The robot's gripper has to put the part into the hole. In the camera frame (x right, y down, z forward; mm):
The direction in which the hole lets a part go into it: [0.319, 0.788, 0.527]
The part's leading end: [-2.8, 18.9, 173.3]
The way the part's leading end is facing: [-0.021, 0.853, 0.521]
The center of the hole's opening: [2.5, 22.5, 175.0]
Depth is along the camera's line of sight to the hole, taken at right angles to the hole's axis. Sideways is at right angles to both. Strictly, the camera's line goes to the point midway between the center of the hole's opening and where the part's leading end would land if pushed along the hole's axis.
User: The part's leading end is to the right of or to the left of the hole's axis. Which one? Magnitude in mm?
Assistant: Left, 3 mm
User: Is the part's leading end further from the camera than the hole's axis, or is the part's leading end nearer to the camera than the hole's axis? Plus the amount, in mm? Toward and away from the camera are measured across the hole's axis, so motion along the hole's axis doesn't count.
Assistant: Further, 2 mm
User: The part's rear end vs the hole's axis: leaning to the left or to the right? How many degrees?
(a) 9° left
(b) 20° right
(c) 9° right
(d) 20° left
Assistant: b
